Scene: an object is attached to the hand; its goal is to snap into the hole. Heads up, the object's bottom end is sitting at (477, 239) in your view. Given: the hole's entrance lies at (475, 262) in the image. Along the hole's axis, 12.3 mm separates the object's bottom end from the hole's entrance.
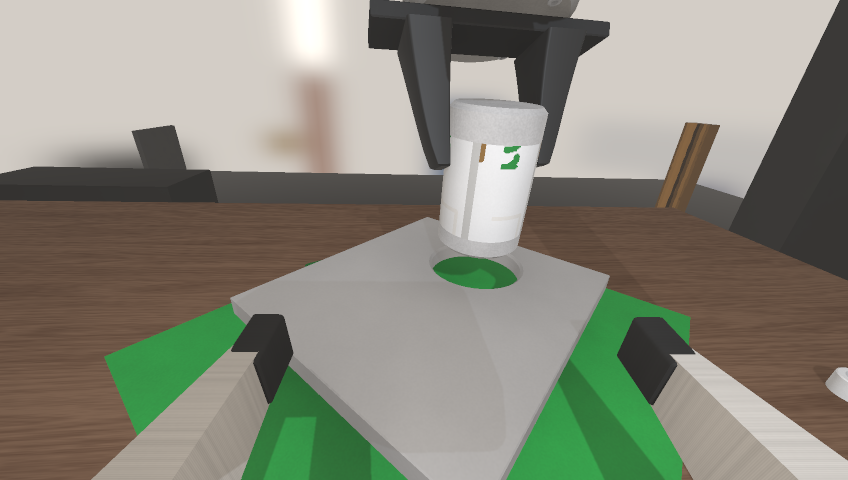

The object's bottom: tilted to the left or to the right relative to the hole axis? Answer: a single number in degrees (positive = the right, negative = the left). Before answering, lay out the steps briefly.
Bottom at (477, 239)
50 mm back along its center line: (493, 134)
If it were straight, that would be at (489, 133)
The difference has a component of 4.1 px to the right
At about 2.42 px/mm, that's 4.1 / 2.42 = 1.7 mm
Its top leans asin(1.7 / 50) = 2° that way, so its bottom points to the left
So: -2
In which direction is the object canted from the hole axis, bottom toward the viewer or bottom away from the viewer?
Away
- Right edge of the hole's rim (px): (520, 268)
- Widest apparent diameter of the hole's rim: 90 px
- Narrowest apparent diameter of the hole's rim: 42 px
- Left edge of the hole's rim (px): (432, 257)
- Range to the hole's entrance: 16.2 cm
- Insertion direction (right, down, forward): [-0.04, 0.91, 0.42]
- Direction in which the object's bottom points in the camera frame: [-0.06, 0.87, 0.48]
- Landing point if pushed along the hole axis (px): (474, 261)
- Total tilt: 4°
